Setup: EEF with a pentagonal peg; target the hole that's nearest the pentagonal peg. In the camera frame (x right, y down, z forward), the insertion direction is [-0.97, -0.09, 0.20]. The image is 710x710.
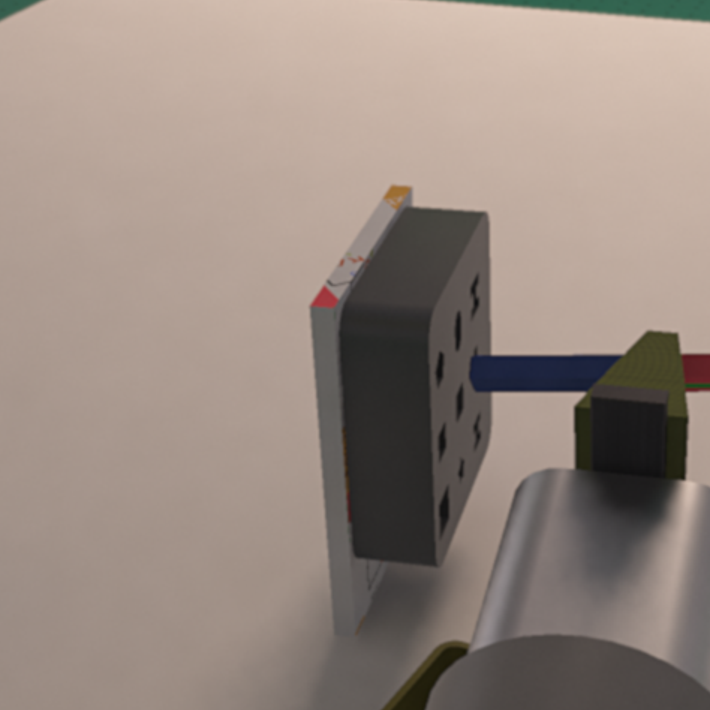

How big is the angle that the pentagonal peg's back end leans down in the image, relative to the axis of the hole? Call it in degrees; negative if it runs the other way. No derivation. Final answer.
-5

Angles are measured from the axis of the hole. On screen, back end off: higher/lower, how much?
Higher, 5°

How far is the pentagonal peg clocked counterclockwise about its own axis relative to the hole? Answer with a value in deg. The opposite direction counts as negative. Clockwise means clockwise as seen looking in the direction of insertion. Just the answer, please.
9

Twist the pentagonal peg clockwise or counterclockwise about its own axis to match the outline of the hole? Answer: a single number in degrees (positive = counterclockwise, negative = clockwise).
-9

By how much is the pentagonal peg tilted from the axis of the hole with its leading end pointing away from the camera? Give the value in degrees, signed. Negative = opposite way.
5

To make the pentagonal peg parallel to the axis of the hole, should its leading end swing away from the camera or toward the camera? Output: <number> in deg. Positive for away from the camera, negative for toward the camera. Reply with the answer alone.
-5
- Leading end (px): (473, 371)
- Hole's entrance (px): (440, 368)
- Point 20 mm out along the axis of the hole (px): (505, 374)
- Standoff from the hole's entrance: 10 mm
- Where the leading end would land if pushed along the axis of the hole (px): (440, 368)
